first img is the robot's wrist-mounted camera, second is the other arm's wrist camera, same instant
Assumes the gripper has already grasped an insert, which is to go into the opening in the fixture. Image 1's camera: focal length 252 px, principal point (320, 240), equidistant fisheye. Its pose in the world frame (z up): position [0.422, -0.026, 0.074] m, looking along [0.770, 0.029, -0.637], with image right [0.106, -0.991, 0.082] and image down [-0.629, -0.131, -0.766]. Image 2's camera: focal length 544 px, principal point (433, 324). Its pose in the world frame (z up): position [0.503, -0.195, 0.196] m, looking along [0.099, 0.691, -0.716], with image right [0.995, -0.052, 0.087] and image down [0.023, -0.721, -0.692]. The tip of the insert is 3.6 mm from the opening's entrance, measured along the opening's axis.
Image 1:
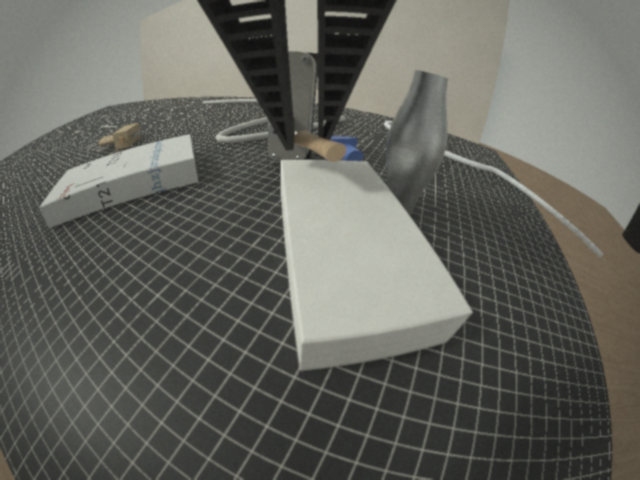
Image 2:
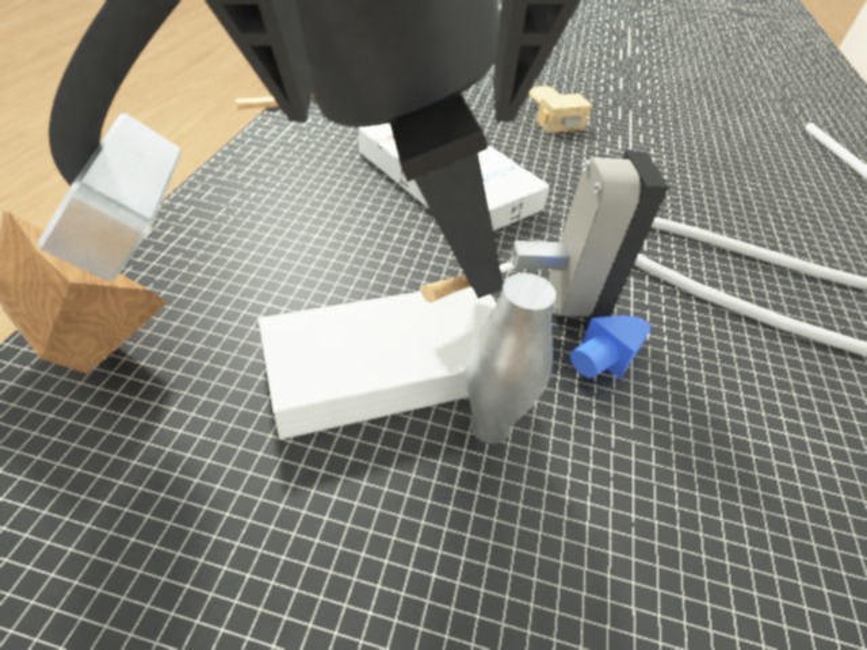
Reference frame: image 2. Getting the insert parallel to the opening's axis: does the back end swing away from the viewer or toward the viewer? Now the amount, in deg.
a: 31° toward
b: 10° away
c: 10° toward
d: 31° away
d

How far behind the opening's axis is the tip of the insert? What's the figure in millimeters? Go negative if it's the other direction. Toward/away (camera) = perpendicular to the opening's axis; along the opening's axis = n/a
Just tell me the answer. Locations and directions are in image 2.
-8.1

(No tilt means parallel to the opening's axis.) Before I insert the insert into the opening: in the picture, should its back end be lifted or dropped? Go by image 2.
Lifted

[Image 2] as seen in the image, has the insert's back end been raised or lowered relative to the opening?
it's been lowered.

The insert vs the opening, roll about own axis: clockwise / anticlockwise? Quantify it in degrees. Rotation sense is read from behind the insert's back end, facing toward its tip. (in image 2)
Hard to tell from this view: somewhere between 3° anticlockwise and 36° anticlockwise. A closer look or another angle would help.

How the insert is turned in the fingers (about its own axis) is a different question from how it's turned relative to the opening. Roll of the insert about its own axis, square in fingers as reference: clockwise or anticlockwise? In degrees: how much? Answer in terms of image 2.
Can't tell exactly from this view: somewhere between 4° clockwise and 30° anticlockwise. I'd look again from closer, or from another side.

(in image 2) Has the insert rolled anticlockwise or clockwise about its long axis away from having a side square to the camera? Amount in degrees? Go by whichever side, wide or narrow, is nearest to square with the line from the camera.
Hard to tell from this view: somewhere between 83° clockwise and 17° clockwise. A closer look or another angle would help.

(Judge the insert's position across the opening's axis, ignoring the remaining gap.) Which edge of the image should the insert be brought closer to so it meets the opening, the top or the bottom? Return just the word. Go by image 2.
top
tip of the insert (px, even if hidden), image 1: (291, 133)
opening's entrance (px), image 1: (276, 132)
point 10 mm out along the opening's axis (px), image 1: (272, 136)
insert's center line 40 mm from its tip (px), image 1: (324, 147)
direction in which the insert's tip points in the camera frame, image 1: [-0.47, -0.51, 0.72]
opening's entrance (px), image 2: (514, 254)
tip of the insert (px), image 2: (510, 266)
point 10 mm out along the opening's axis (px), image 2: (494, 254)
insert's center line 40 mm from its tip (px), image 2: (445, 288)
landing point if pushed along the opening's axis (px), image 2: (518, 266)
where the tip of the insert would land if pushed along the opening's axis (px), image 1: (292, 131)

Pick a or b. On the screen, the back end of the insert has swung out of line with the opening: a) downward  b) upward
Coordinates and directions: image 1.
b

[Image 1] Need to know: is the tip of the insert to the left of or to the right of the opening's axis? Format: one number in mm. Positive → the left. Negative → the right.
-9.7

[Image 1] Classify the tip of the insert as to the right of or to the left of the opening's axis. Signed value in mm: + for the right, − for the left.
+9.7
